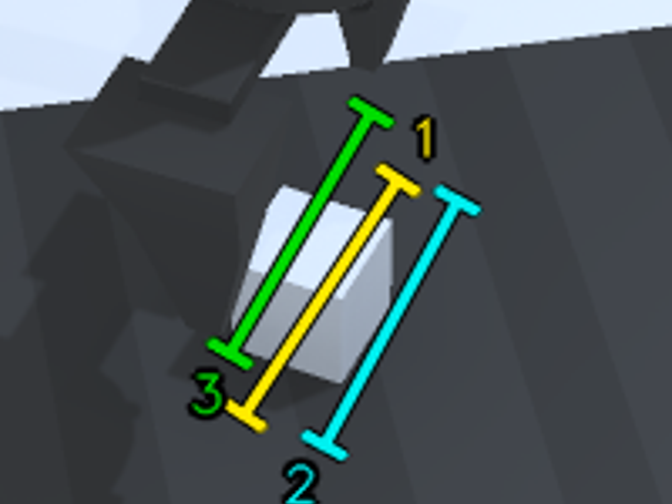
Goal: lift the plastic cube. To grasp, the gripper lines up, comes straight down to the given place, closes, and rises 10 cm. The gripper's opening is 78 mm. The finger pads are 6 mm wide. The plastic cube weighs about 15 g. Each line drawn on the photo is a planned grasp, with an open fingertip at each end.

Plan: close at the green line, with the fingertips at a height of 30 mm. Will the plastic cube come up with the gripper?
No
